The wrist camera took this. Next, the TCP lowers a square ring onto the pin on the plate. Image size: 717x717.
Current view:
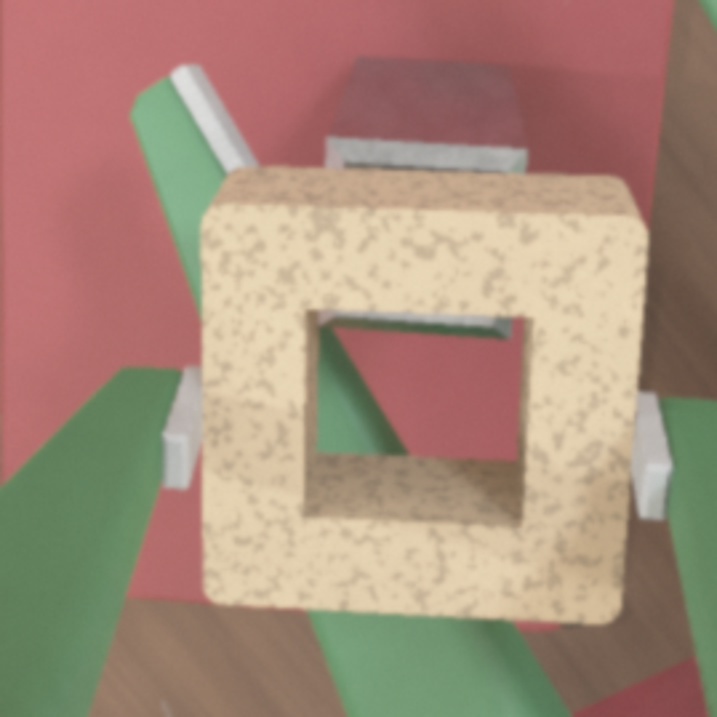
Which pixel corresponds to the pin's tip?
(419, 244)

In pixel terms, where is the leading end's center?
(419, 361)

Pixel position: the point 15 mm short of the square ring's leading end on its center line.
(416, 411)

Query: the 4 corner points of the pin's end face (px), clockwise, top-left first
(344, 161), (506, 171), (493, 326), (335, 315)

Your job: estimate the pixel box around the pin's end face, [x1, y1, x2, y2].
[335, 161, 506, 326]

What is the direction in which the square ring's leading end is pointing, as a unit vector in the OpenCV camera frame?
[0.10, -0.29, 0.95]

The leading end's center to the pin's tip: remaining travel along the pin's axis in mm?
Hard to tell from nearly end-on: probably 0 to 13 mm. A look from the side would help.

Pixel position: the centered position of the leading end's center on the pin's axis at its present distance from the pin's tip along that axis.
(419, 250)

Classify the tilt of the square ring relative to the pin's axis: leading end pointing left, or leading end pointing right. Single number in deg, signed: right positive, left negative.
0

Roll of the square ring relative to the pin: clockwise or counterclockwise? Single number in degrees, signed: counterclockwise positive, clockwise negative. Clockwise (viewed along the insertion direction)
2

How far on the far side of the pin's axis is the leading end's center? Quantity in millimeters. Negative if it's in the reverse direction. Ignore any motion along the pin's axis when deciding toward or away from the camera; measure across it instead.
12

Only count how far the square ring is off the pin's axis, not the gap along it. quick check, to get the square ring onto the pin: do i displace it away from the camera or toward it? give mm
toward the camera, 12 mm

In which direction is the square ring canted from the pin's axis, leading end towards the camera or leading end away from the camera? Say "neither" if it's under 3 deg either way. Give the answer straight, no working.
neither

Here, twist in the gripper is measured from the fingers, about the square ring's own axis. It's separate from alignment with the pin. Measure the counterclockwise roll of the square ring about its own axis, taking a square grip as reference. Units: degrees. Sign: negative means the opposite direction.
1
